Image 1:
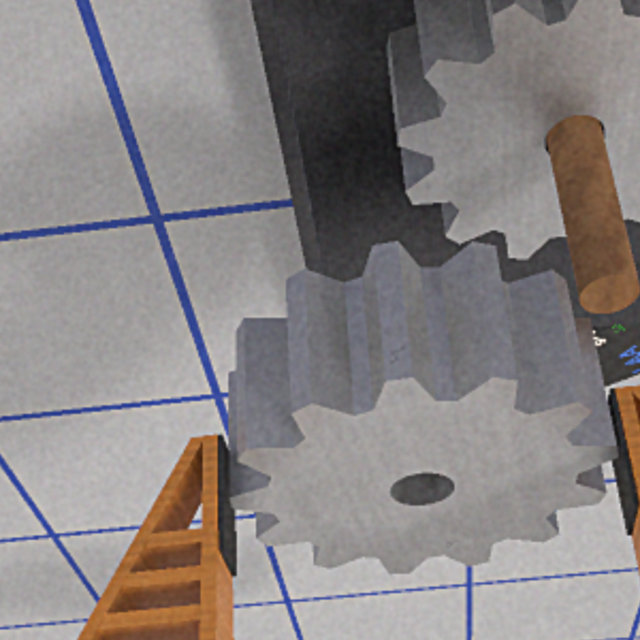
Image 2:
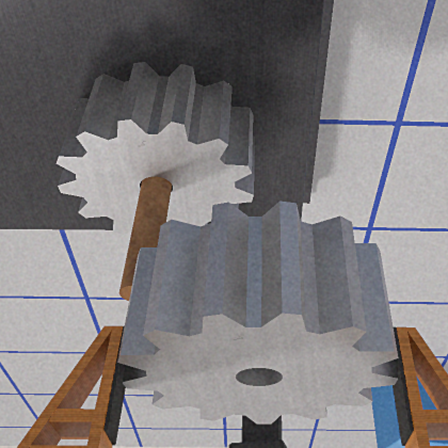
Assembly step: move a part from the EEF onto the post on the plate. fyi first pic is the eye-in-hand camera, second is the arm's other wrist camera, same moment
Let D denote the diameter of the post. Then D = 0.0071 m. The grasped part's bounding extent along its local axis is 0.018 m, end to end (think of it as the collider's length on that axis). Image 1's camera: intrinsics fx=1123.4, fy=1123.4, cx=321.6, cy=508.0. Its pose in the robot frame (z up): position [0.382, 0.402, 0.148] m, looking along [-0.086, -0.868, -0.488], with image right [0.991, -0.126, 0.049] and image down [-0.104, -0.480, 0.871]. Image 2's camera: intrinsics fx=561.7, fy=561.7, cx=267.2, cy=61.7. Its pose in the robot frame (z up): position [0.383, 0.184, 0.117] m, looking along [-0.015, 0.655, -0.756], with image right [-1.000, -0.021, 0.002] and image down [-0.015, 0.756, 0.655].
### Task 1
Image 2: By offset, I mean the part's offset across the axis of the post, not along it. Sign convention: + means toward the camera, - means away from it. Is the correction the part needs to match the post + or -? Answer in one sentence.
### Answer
The correction is -.
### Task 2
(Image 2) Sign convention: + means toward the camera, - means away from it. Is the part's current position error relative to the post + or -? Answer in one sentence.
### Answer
The error is +.
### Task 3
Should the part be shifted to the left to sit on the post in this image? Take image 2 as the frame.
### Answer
Yes
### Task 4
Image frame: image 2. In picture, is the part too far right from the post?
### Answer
Yes
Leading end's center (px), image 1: (408, 365)
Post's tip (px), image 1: (609, 294)
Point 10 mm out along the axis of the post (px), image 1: (625, 362)
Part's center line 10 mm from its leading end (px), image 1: (415, 430)
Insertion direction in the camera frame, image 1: [-0.05, -0.87, 0.49]
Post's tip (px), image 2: (137, 294)
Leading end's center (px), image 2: (260, 272)
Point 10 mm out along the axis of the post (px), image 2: (127, 346)
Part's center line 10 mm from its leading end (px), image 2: (259, 325)
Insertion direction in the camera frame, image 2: [0.00, -0.65, 0.76]
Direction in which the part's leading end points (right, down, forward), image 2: [0.00, -0.65, 0.76]
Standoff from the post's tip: 0.2 mm
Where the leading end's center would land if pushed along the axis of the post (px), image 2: (260, 271)
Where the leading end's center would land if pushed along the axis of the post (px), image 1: (408, 364)
